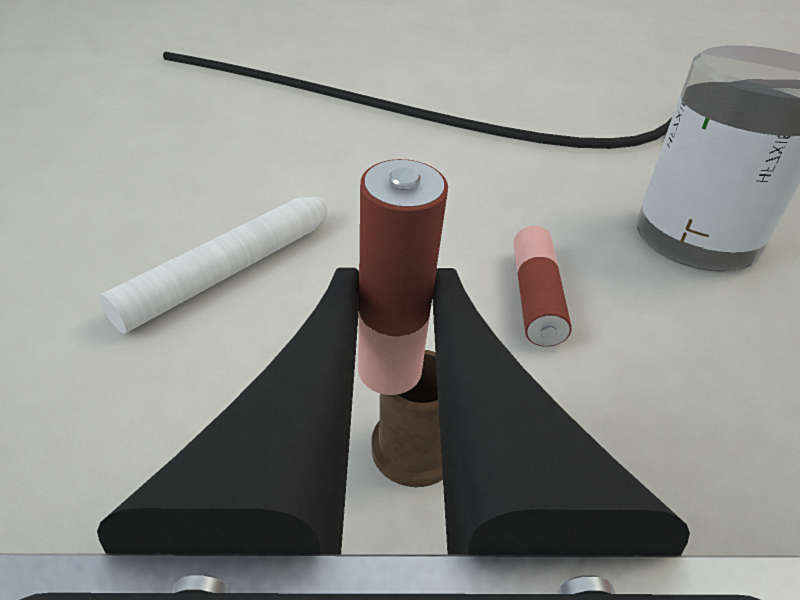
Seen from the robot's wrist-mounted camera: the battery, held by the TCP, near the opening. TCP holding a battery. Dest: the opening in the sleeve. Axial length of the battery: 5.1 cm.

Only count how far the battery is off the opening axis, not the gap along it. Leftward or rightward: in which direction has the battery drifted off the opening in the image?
Leftward
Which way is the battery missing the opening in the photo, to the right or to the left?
It's missing it to the left.
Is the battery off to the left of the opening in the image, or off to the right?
It's off to the left.
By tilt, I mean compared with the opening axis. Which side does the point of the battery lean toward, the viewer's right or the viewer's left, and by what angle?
The viewer's left, 1.9°
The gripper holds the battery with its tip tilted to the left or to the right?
The tip is tilted to the left.
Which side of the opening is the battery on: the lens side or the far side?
the lens side
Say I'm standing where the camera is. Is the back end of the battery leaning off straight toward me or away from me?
Toward
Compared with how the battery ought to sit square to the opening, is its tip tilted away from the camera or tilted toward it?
Away from the camera
